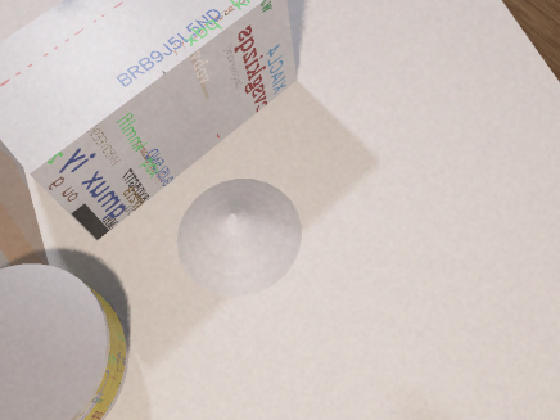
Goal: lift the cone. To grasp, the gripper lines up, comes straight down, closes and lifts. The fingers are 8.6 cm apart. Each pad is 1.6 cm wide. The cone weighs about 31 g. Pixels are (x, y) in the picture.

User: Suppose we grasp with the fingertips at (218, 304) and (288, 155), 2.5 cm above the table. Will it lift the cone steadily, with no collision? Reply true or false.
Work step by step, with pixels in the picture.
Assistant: Way in: clear.
Between the pads: nothing. They close 0.1 cm to the side of it.
Answer: false
